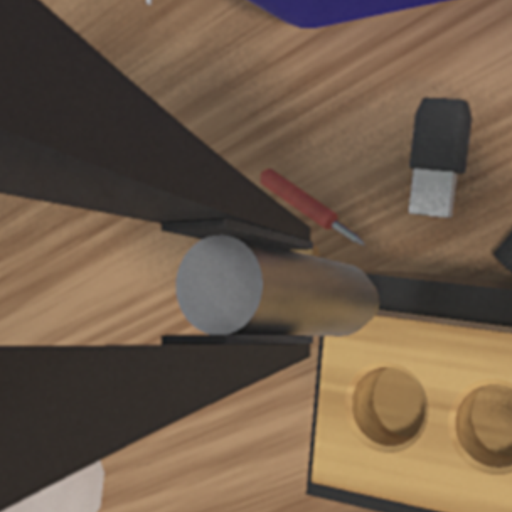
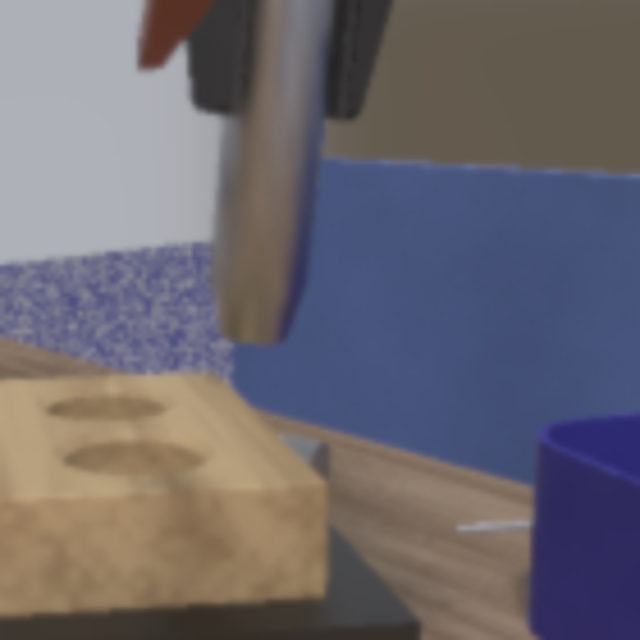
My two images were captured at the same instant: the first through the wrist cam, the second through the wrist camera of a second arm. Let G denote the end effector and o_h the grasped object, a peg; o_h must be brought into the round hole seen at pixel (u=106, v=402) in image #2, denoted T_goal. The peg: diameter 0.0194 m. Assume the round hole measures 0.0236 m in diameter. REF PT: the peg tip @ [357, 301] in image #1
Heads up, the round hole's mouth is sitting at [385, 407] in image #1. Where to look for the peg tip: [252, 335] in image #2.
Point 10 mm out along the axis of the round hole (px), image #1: [371, 412]
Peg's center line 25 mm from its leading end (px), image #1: [319, 297]
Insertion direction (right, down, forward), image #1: [0.39, -0.07, 0.92]
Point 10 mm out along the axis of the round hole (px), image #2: [105, 351]
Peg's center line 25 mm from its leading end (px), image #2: [264, 210]
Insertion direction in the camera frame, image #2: [0.02, 0.98, 0.19]
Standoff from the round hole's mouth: 10.4 mm
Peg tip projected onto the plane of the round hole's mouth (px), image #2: [252, 386]
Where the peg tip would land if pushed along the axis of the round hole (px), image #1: [372, 301]

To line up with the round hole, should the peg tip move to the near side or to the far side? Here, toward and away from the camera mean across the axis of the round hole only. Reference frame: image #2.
Near side

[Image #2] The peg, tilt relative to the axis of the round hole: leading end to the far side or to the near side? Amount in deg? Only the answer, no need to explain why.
2° to the far side

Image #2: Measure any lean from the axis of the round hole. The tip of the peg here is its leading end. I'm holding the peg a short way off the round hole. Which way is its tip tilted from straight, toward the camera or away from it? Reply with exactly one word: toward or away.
away

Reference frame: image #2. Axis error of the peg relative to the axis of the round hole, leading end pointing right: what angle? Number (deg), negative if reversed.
-5

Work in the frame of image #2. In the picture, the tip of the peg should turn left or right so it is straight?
right

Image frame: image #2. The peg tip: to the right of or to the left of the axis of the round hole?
Right

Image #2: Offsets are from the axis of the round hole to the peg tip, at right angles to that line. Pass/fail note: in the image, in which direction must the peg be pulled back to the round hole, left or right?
Left

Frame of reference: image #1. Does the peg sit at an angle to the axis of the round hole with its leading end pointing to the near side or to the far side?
Far side

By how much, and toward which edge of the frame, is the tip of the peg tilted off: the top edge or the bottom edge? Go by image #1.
3° toward the bottom edge
